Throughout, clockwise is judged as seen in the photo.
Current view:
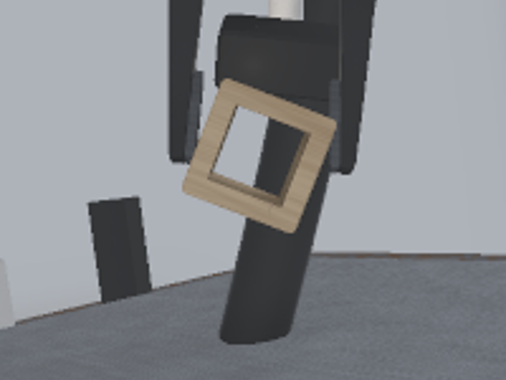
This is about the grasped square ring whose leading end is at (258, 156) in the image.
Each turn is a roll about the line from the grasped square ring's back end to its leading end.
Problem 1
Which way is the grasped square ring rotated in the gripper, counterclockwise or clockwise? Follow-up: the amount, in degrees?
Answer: Clockwise, 18 deg
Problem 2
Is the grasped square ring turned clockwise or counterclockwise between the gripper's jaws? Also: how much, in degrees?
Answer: Clockwise, 18 deg
